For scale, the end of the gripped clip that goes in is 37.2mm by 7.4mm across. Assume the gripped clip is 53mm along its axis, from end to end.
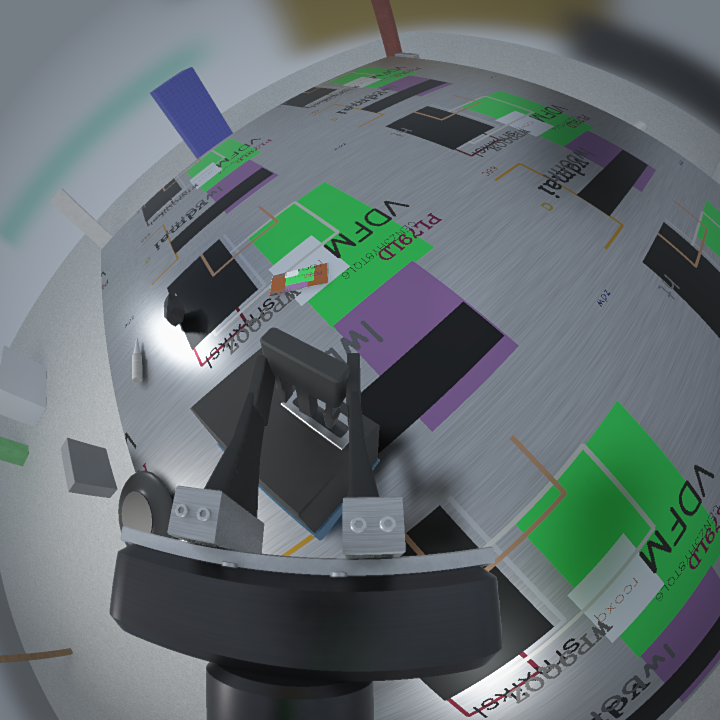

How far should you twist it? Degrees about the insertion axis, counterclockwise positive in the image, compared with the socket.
-9
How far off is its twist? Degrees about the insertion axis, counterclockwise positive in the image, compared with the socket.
+9
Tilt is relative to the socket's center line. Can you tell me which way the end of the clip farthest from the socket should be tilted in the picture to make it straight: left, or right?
Left
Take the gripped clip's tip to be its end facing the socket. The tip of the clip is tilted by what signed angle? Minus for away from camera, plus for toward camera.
-7°
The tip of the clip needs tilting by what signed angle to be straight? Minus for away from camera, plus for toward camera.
+7°
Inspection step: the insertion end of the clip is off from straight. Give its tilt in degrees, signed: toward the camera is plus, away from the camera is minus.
-7°
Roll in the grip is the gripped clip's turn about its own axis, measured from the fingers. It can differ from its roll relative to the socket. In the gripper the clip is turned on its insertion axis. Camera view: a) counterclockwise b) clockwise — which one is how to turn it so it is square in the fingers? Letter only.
a
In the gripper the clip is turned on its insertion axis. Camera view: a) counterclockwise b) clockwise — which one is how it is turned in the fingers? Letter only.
b
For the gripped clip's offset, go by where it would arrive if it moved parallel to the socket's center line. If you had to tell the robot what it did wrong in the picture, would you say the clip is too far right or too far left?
I'd say it's too far left.
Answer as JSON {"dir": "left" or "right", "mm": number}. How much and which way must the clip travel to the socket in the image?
{"dir": "right", "mm": 5}
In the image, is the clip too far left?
Yes
